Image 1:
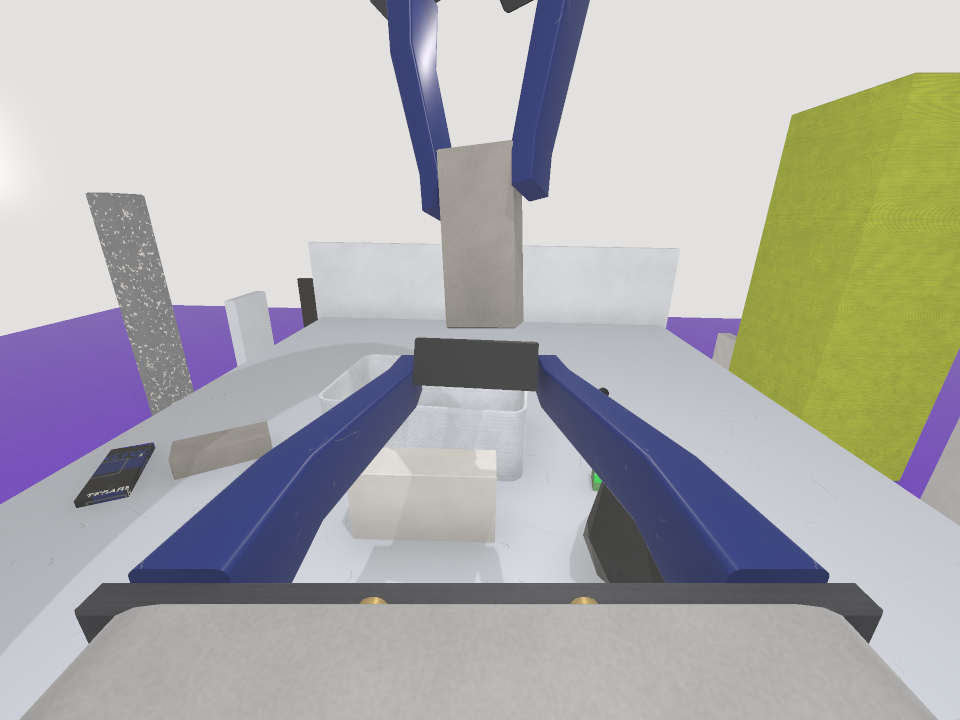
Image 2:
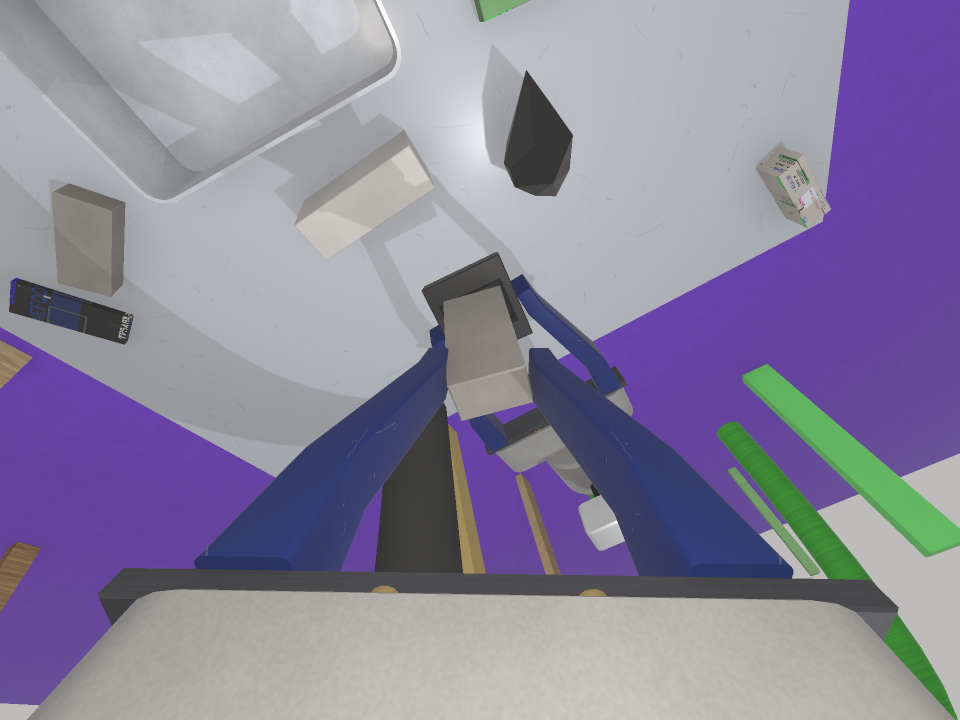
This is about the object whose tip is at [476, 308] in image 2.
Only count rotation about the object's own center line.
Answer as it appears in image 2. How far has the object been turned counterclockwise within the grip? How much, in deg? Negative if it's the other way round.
+14.4
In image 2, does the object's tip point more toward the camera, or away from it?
Away
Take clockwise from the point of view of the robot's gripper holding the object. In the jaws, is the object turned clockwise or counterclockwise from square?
Counterclockwise
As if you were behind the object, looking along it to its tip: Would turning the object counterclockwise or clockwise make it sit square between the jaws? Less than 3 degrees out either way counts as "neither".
Clockwise
